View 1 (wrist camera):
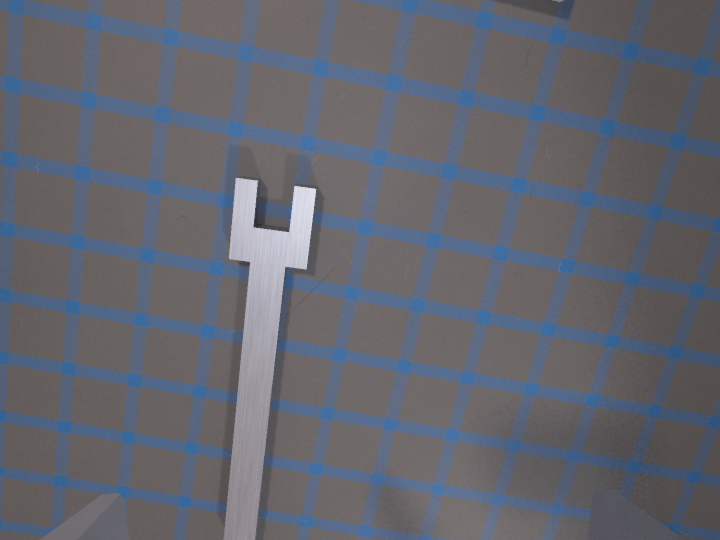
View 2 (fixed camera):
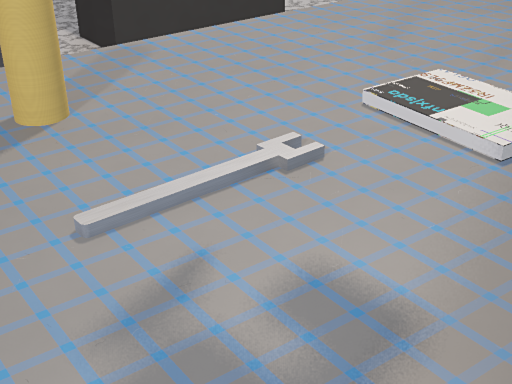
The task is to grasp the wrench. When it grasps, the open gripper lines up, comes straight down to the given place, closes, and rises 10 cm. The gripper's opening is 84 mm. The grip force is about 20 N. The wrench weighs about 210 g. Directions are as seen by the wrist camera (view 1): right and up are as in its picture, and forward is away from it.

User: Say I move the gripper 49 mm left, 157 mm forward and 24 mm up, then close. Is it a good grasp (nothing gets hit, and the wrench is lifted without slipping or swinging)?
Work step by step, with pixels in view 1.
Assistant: Open fingertips: (154, 317) and (342, 316)
Their height above the table: 2 mm
Way in: clear.
The fingers overlap it by 7 mm from their tips.
Width at the pads: 16 mm
Once gripped, the pads press on it head-on.
Weight: about 210 g
Center of mass: (258, 362), 21 mm horizontally from the middle of where it's gripped
The pads can hold that.
Answer: Yes
